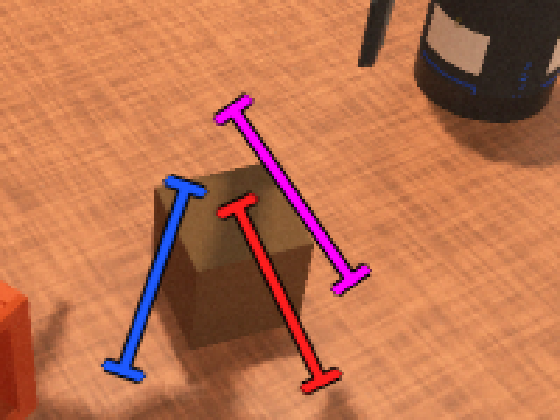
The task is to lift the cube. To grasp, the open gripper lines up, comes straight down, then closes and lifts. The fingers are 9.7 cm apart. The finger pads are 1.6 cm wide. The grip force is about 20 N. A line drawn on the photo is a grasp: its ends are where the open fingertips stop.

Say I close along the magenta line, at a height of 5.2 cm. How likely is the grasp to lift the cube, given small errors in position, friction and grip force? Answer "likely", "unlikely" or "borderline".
unlikely
